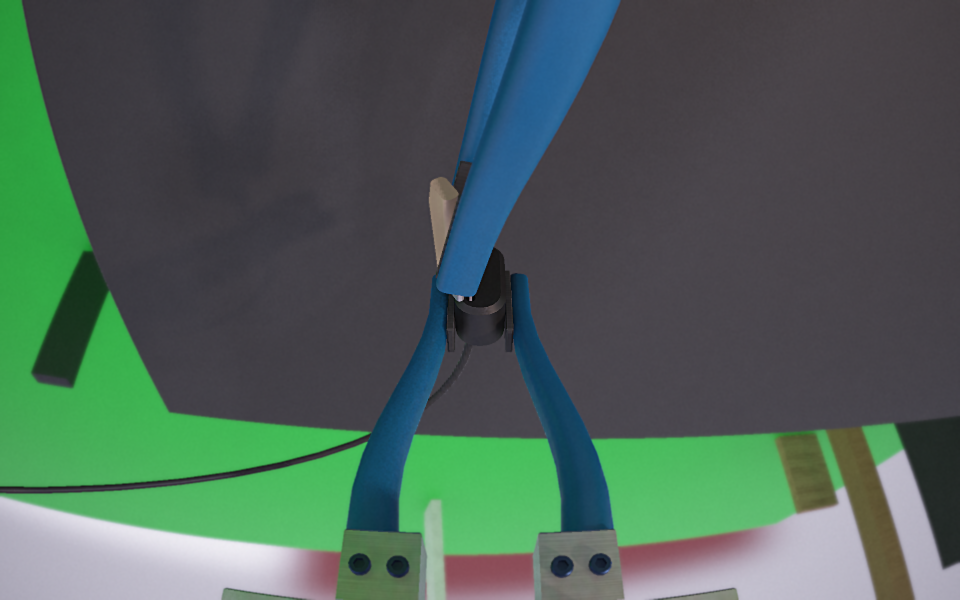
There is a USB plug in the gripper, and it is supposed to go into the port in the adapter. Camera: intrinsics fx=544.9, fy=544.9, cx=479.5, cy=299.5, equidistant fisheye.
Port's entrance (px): x=470, y=290
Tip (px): x=454, y=291
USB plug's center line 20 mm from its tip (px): x=449, y=243
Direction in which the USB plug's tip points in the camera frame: [0.02, 0.58, 0.81]
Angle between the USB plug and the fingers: 17 deg
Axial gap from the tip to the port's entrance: 1.7 mm
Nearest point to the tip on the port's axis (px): x=470, y=286
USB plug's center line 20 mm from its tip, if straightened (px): x=452, y=238
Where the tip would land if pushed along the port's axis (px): x=454, y=295

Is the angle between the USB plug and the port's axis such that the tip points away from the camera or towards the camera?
Away

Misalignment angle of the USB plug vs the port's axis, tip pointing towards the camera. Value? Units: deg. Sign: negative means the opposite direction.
-5

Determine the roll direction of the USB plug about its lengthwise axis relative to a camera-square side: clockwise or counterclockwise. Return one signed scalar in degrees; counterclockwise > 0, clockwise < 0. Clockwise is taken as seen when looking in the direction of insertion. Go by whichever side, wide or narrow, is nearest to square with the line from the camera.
25

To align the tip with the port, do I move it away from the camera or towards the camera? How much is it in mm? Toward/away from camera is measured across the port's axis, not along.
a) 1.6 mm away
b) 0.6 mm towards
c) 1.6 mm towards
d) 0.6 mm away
a

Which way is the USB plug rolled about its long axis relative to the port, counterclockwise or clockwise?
Counterclockwise

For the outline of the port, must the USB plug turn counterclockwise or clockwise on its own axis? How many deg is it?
31 deg clockwise

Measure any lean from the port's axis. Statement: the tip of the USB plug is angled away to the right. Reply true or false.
true

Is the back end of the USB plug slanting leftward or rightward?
It slants leftward.

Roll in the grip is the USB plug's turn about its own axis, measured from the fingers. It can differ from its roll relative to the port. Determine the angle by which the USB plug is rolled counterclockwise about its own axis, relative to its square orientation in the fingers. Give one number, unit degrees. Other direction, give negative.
31

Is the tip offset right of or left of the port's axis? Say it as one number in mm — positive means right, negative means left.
-4.6

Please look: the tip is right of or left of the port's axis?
Left
